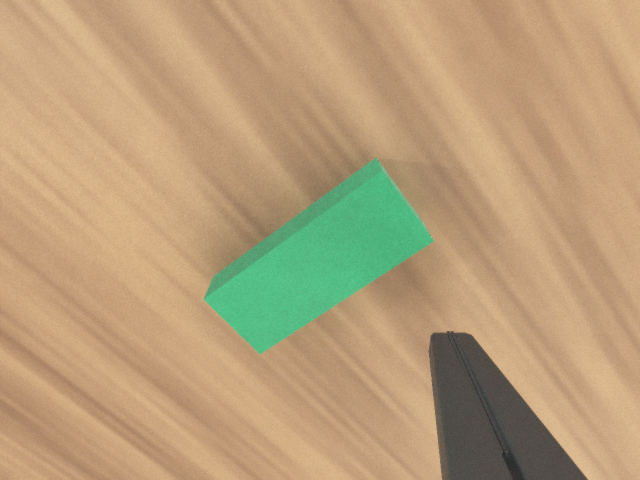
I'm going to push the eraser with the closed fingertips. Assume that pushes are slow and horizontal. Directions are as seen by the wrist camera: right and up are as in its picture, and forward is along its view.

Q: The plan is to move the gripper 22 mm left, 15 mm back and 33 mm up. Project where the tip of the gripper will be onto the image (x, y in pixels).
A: [369, 212]

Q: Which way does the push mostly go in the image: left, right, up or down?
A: up

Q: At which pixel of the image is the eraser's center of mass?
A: [315, 260]

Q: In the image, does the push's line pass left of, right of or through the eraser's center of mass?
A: Right of it

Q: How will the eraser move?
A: It slides, and turns counterclockwise by about 30° (seen from above).
